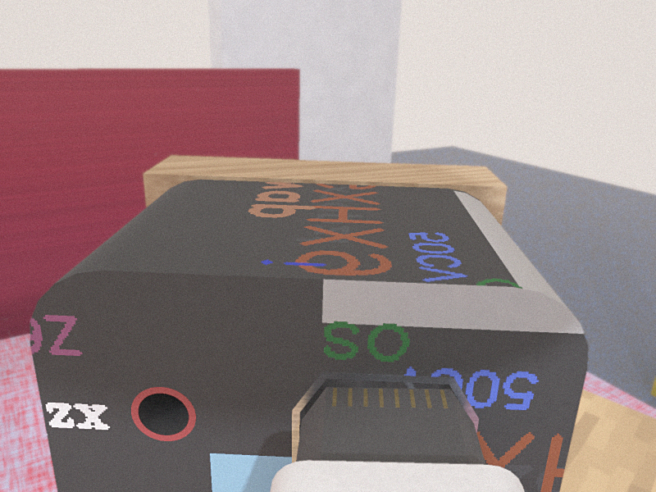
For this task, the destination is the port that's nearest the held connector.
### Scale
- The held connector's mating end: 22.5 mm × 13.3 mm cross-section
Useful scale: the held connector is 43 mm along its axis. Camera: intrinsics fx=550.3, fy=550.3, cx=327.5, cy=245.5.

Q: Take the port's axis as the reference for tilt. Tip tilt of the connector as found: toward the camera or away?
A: As found, the tip is tilted 2° toward the camera.
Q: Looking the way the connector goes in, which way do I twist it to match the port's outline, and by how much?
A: Clockwise, 2°
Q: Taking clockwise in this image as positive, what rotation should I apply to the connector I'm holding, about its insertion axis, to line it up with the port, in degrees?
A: +2°
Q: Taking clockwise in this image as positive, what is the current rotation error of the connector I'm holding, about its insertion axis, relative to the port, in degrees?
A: -2°
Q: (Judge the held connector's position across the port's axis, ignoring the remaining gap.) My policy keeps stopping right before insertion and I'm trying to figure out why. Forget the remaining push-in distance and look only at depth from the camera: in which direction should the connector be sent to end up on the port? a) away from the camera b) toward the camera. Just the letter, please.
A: a
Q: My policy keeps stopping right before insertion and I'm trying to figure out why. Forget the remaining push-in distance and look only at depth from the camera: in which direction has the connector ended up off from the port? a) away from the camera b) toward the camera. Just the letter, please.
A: b
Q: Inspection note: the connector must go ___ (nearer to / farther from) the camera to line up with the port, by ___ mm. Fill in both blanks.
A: Farther from, 0.9 mm
